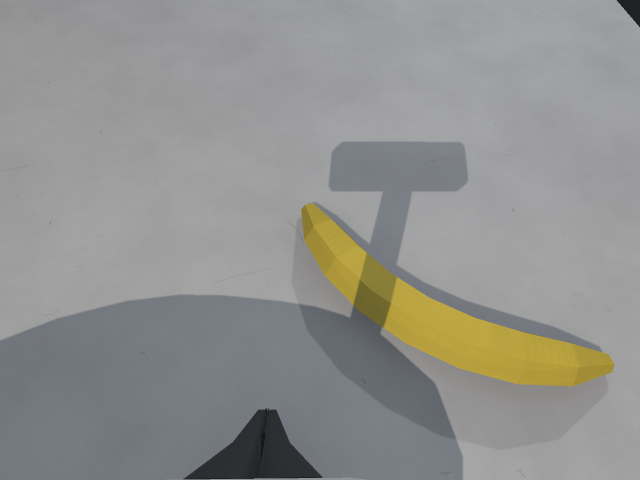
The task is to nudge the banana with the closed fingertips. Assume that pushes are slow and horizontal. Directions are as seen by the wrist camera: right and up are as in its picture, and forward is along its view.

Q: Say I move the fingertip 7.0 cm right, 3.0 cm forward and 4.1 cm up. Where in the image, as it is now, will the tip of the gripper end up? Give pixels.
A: [425, 311]

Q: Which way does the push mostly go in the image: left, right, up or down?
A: right

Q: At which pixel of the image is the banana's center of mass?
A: [424, 308]

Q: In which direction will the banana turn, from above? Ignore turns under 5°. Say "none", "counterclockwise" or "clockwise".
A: none
